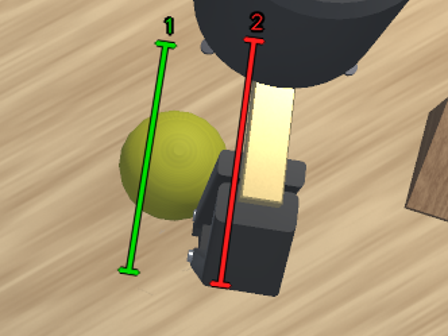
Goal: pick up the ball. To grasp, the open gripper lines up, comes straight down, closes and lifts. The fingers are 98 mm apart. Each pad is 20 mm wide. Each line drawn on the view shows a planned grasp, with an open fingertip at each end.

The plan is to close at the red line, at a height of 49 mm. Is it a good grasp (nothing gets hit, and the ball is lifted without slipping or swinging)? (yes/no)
no
